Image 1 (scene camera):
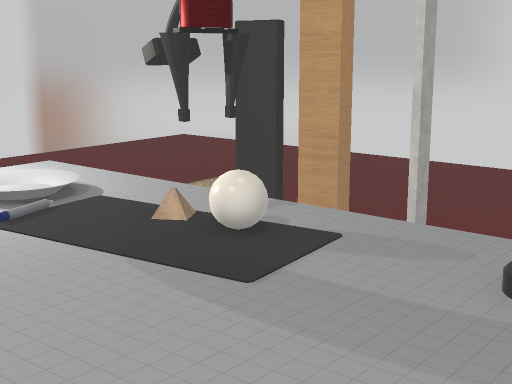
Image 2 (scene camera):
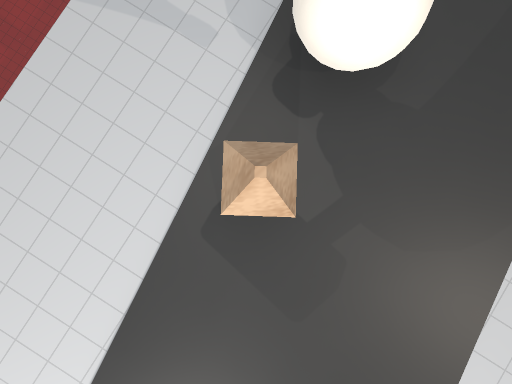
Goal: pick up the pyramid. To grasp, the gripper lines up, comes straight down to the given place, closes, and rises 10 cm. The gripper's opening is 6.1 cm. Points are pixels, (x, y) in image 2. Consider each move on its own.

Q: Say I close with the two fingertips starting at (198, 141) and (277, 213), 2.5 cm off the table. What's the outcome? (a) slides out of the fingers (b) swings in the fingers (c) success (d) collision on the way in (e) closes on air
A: a

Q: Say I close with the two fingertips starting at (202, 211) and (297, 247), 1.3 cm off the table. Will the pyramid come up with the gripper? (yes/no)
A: no
